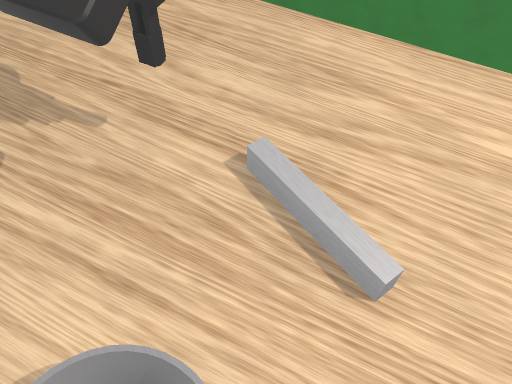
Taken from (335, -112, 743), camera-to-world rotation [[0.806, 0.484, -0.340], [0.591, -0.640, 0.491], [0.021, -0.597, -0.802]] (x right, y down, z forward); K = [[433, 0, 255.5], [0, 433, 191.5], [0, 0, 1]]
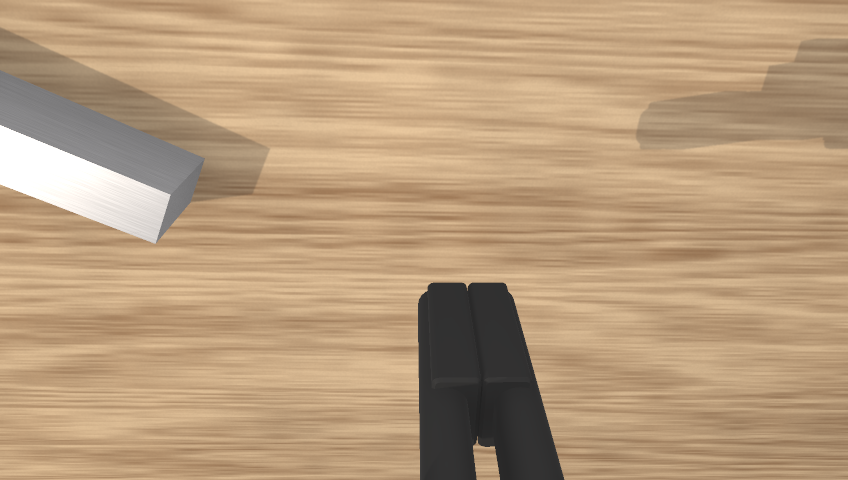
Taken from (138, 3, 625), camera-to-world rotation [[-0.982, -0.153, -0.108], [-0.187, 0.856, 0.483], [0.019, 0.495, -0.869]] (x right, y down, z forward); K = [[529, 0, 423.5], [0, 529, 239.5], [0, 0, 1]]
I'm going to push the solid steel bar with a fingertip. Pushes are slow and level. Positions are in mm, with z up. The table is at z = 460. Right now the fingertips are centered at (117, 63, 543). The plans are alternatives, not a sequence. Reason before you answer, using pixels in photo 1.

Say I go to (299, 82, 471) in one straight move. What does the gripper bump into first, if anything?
Path of the gripper's tip: (152, 59) to (362, 220)
Height above the table: 83 mm to 11 mm
After 150 mm, a finger hits the solid steel bar at (301, 185).
Answer: The solid steel bar

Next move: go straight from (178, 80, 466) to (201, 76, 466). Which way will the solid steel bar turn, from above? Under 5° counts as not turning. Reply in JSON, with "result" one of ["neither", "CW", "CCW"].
Center of mass: (315, 212)
Path: (233, 152) to (252, 168)
The line of the push goes through the center of mass.
That leaves almost no lever to turn it.
Answer: {"result": "neither"}

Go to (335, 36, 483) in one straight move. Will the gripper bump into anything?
Path of the gripper's tip: (152, 59) to (383, 286)
Height above the table: 83 mm to 23 mm
After 208 mm, a finger hits the solid steel bar at (370, 269).
Answer: Yes
